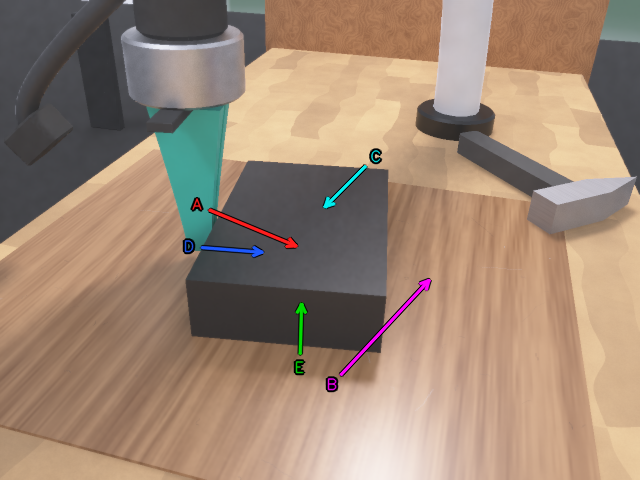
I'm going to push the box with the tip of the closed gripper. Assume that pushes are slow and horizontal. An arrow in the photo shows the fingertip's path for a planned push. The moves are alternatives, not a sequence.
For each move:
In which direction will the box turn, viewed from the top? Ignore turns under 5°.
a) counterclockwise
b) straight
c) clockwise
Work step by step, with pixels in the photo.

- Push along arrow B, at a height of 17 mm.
Center of mass: (303, 241)
Path: (341, 374) to (428, 280)
Looking along the push, its line passes 93 mm right of the center of mass.
Pushing on the right turns it counterclockwise.
Answer: a

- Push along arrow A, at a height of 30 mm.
Center of mass: (303, 241)
Path: (210, 210) to (295, 245)
Looking along the push, its line passes 20 mm right of the center of mass.
Pushing on the right turns it counterclockwise.
Answer: a
